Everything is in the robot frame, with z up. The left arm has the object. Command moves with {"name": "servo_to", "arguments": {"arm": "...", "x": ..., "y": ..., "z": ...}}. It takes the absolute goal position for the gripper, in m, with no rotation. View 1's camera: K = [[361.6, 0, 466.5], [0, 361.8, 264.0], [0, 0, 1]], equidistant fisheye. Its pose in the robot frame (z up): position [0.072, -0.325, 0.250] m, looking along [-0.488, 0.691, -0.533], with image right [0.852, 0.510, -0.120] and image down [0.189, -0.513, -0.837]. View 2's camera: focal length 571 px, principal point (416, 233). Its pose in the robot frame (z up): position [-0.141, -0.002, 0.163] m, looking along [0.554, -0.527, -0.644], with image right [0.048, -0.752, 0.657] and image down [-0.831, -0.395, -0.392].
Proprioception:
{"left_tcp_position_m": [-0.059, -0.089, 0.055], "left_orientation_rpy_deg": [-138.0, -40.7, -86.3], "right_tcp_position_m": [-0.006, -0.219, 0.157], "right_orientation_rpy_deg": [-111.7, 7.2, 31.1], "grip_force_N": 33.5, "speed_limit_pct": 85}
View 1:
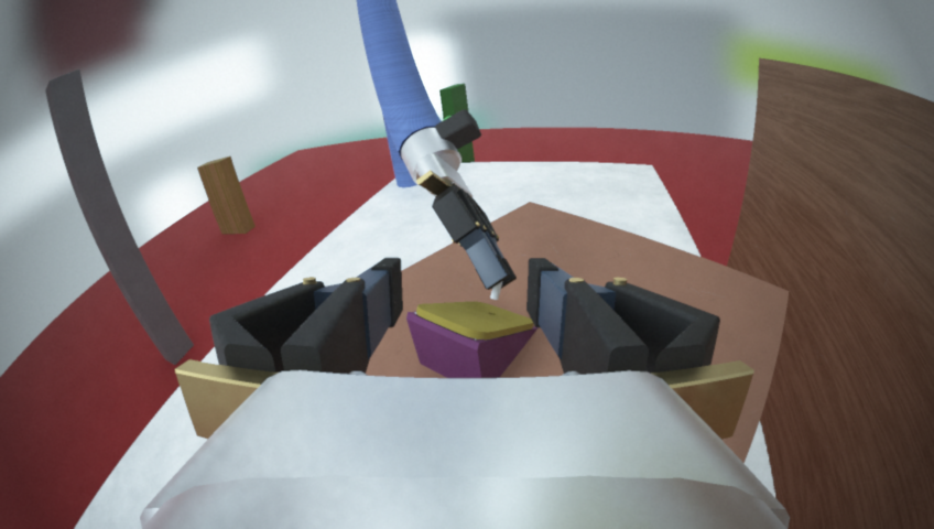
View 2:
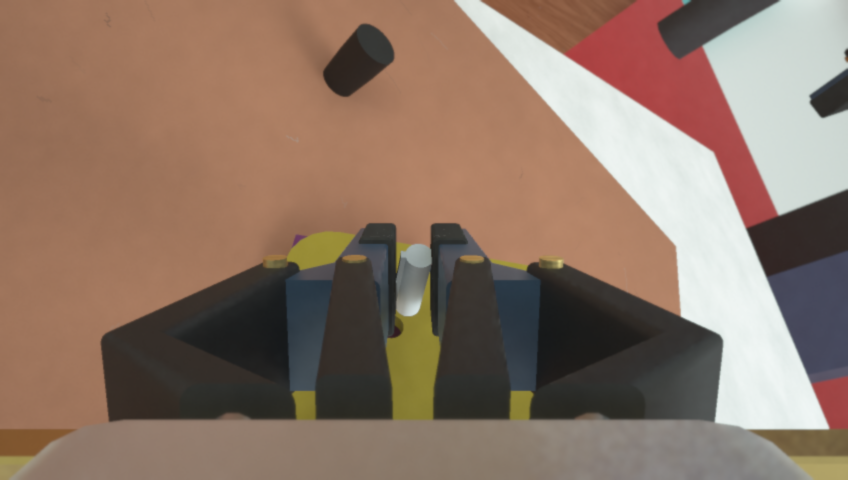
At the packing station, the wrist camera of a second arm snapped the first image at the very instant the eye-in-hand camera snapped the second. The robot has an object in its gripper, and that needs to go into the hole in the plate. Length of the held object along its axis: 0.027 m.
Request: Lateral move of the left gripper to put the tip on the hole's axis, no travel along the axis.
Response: {"name": "servo_to", "arguments": {"arm": "left", "x": -0.059, "y": -0.086, "z": 0.053}}

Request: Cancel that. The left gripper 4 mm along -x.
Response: {"name": "servo_to", "arguments": {"arm": "left", "x": -0.063, "y": -0.089, "z": 0.055}}
